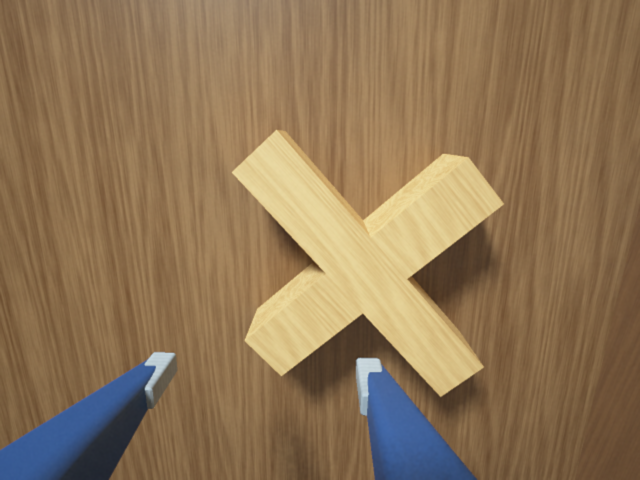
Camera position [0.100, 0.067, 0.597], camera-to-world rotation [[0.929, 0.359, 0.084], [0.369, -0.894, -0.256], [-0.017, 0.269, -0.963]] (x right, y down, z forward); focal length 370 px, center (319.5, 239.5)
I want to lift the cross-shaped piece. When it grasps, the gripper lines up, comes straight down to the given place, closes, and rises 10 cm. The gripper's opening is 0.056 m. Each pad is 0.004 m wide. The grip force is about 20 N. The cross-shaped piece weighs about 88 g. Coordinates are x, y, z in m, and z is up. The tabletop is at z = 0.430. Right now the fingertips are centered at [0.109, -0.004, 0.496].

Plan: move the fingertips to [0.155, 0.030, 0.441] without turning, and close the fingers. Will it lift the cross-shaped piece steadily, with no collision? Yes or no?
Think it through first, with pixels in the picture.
Open fingertips: [346, 263] and [473, 267]
Their height above the table: 0.011 m
Way in: a finger hits the cross-shaped piece at [331, 284].
Answer: No
